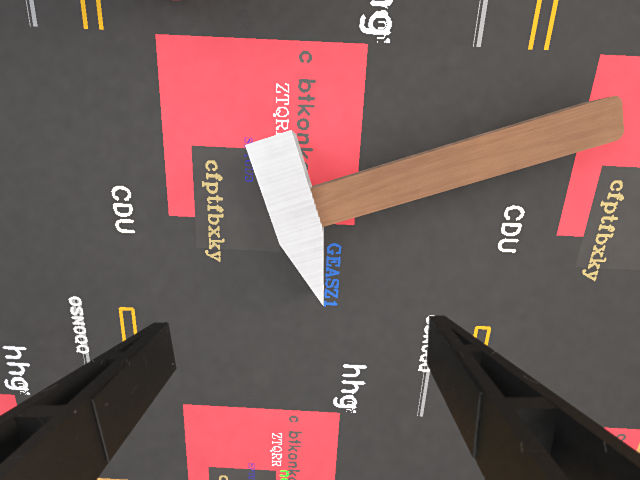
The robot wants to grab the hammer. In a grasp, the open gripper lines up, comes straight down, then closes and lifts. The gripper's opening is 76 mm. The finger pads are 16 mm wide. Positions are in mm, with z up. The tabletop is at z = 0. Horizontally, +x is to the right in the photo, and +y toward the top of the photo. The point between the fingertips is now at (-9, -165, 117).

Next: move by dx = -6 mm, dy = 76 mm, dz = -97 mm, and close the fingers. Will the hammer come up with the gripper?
No
